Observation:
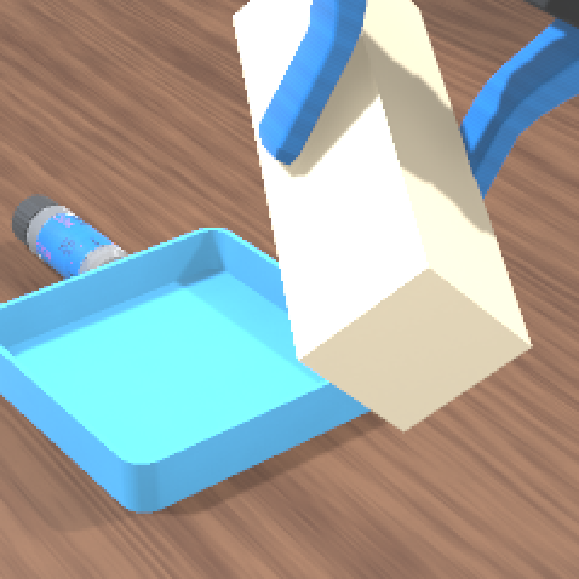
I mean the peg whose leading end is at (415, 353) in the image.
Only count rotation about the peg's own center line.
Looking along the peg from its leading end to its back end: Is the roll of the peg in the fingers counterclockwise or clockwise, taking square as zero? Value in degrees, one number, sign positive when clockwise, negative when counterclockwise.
16

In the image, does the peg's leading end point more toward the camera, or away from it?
Toward

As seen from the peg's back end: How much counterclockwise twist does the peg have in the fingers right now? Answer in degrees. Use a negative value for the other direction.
16
